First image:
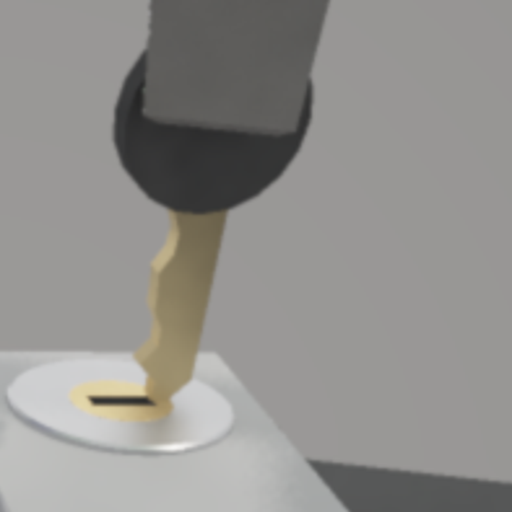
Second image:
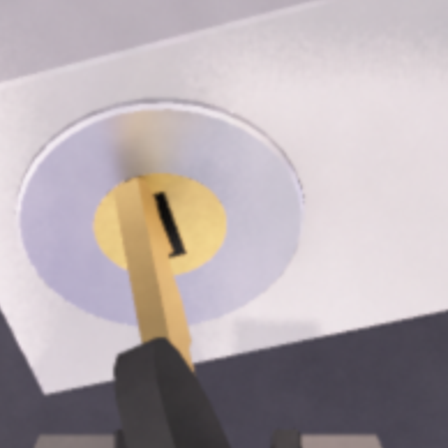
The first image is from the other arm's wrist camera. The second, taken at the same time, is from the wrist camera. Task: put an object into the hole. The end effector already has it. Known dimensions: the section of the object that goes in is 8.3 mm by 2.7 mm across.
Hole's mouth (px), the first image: (121, 400)
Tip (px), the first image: (155, 395)
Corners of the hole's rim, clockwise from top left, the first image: (85, 395), (149, 395), (156, 405), (92, 405)
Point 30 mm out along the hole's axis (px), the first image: (149, 186)
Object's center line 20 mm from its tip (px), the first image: (182, 264)
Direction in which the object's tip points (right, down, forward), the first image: [-0.12, 0.82, 0.56]
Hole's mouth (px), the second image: (160, 226)
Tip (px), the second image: (137, 194)
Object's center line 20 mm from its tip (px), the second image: (163, 322)
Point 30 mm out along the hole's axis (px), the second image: (162, 438)
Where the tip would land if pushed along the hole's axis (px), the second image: (137, 192)
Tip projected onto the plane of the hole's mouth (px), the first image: (155, 398)
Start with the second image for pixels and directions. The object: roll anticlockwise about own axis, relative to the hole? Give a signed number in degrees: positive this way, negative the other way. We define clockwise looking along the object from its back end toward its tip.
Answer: 7
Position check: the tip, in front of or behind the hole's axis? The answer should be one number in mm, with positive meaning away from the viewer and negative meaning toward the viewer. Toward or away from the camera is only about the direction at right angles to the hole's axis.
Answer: -4.7
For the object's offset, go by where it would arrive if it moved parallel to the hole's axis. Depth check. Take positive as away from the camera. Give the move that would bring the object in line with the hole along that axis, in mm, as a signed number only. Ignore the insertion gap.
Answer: +4.7
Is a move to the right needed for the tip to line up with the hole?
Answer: Yes
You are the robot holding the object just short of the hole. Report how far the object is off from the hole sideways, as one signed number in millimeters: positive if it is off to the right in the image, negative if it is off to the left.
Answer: -2.4 mm
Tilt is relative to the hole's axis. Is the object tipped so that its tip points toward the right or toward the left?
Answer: Its tip points toward the left.
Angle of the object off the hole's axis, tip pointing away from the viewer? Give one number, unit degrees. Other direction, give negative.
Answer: 3
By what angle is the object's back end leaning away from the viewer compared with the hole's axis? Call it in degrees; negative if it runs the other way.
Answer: -3
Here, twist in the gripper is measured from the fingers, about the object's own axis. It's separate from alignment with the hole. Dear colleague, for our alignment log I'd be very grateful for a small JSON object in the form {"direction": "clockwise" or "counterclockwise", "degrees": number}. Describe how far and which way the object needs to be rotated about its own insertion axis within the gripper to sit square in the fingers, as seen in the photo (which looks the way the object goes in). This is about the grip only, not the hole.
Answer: {"direction": "clockwise", "degrees": 24}
